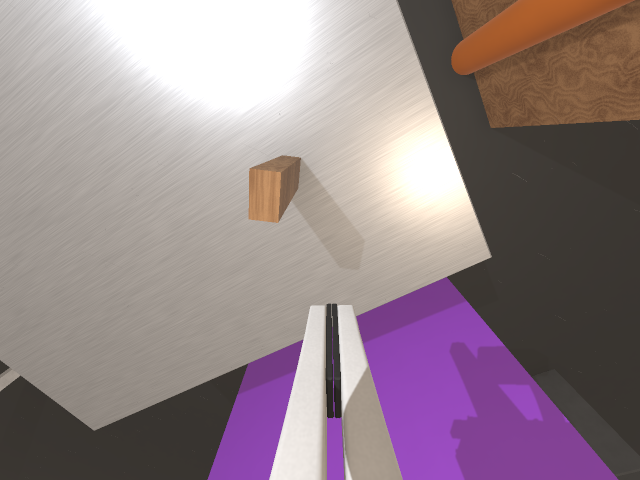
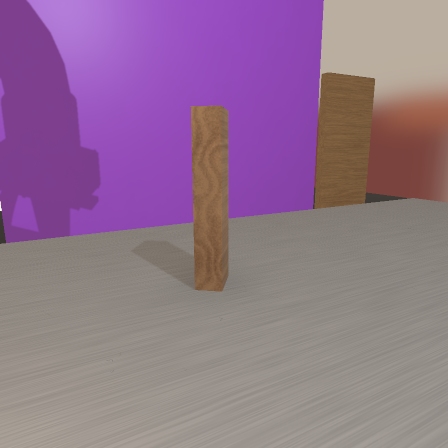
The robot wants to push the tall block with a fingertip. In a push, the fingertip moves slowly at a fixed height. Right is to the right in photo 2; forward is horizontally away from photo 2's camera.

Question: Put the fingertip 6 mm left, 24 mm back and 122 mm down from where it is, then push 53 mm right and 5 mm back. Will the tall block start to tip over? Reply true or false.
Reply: true
